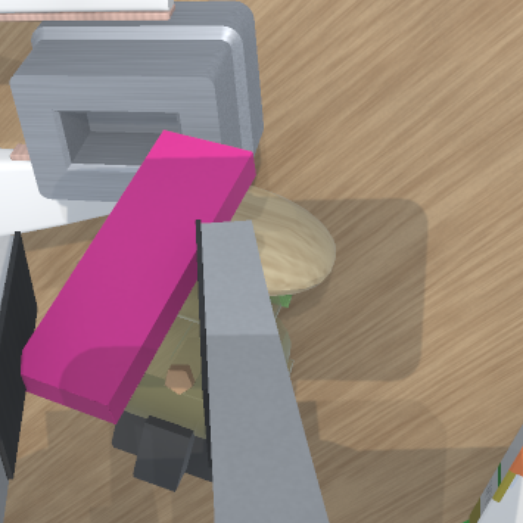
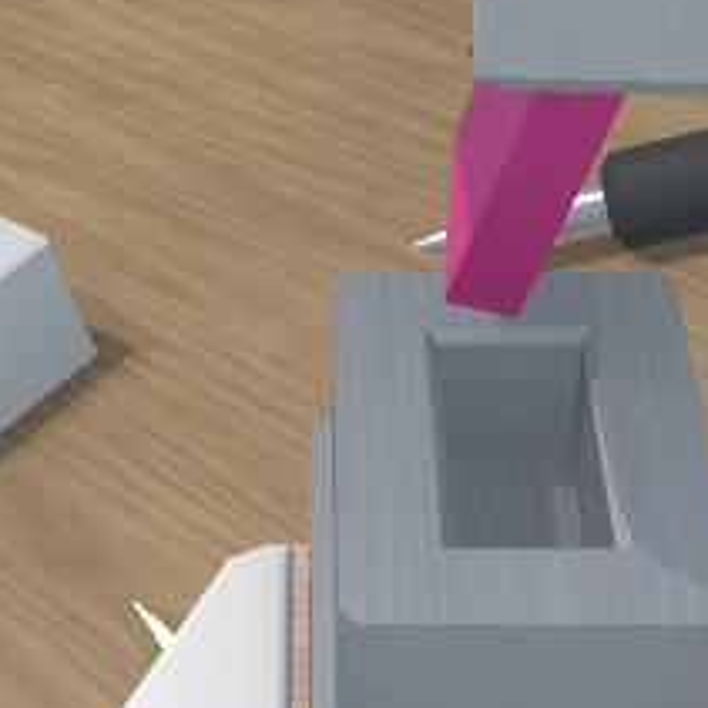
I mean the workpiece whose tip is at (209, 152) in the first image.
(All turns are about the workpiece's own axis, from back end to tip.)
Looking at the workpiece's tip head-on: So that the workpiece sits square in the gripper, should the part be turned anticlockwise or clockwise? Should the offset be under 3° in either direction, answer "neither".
Anticlockwise
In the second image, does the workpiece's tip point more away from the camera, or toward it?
Away
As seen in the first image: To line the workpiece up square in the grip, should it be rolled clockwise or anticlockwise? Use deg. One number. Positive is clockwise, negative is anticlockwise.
+6
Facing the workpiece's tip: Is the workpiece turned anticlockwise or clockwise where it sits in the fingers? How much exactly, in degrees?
Clockwise, 6°
